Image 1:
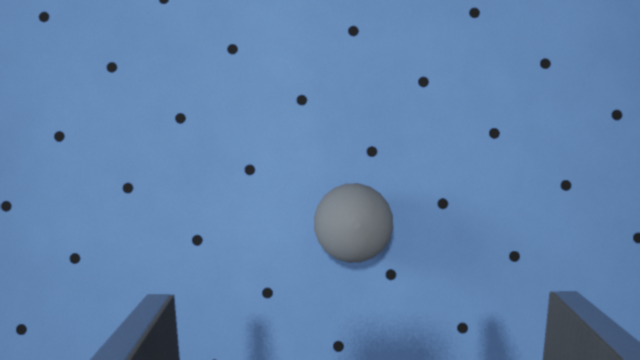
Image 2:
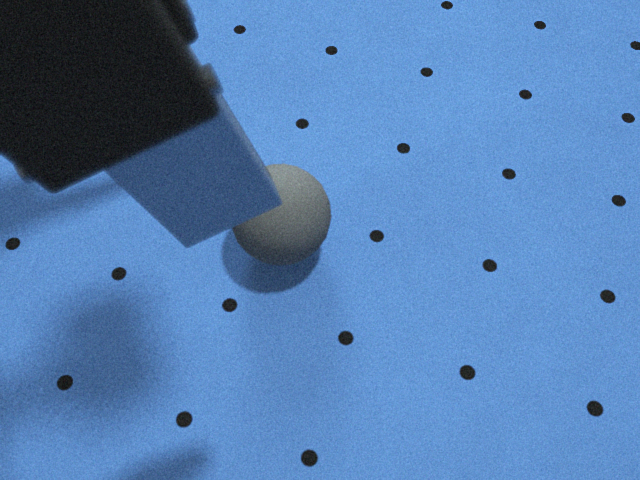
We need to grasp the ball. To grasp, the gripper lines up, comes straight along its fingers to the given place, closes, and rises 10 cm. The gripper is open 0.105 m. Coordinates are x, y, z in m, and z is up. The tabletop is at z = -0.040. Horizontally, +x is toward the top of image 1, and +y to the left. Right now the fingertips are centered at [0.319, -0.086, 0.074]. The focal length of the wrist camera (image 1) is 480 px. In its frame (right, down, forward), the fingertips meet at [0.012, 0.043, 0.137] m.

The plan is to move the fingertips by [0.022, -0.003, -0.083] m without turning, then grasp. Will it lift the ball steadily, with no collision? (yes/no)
no

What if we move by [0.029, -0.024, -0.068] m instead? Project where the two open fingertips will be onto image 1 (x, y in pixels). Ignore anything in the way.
[282, 220] and [527, 218]

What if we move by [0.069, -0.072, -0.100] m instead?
[384, 137] and [596, 135]

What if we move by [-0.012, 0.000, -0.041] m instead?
[211, 332] and [494, 331]

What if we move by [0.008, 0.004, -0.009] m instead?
[174, 297] and [517, 294]

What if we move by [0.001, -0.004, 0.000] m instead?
[192, 328] and [559, 326]
